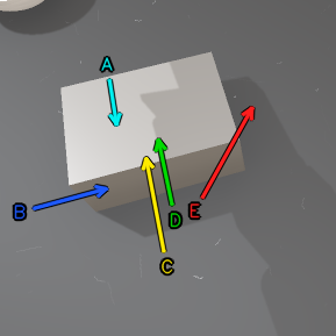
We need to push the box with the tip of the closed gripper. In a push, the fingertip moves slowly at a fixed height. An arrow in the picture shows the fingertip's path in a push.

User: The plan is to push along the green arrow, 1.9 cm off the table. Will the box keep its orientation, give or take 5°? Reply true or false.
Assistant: true
